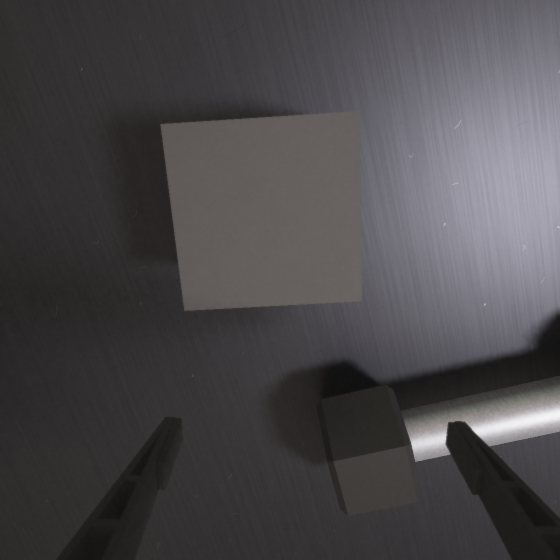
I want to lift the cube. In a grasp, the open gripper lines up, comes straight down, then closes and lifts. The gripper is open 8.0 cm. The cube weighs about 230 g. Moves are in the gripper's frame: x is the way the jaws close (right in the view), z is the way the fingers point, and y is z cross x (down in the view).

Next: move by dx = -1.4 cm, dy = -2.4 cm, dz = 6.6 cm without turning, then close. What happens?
A finger catches its edge, and pushes it aside.

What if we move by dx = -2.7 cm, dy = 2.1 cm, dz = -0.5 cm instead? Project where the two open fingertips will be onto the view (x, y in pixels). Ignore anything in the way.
(95, 494) and (355, 498)
